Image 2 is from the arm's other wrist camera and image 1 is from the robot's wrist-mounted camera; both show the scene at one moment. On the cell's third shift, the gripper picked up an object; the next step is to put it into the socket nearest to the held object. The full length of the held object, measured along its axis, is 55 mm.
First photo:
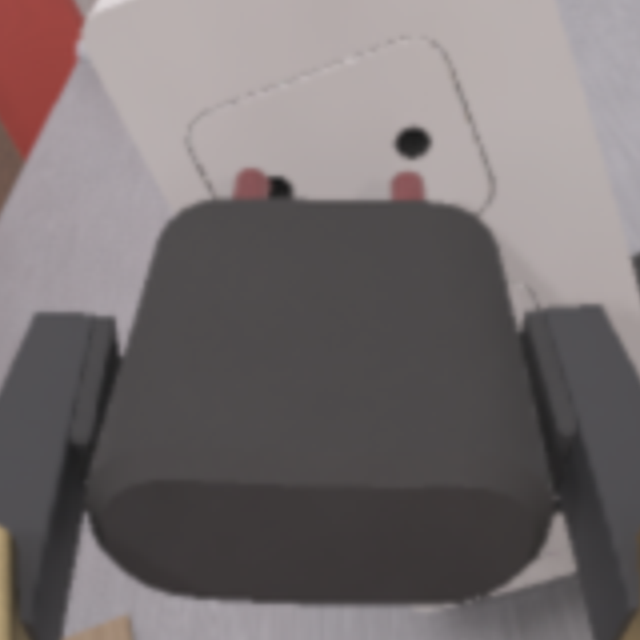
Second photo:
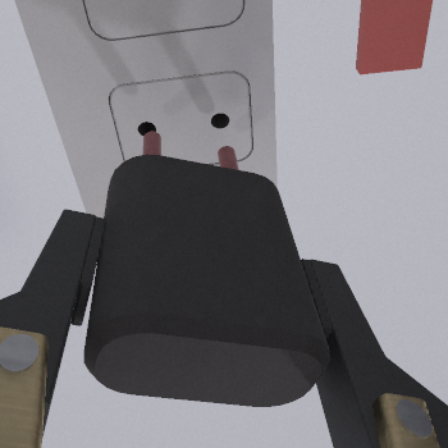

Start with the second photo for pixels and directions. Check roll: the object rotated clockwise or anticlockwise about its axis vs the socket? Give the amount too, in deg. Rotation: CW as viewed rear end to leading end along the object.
clockwise, 23 degrees
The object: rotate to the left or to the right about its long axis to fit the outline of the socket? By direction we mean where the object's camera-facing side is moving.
left
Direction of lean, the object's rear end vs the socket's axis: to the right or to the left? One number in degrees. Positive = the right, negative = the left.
1
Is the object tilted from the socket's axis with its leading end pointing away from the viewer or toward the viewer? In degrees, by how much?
0 degrees
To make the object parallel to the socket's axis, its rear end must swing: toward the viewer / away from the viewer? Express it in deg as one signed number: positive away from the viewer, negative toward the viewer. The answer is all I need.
0
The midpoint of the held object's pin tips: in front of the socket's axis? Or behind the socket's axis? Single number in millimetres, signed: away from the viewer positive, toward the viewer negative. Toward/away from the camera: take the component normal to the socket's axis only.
2
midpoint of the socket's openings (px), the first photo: (343,167)
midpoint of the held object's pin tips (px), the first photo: (329,182)
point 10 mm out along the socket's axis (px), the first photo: (345,209)
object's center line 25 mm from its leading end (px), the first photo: (326,311)
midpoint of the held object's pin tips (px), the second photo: (189,144)
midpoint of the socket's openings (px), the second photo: (183,125)
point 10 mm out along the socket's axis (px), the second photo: (184,149)
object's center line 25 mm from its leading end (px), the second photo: (196,219)
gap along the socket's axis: 6 mm
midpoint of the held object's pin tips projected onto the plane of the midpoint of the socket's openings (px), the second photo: (189,130)
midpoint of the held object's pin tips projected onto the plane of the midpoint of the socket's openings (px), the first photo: (329,158)
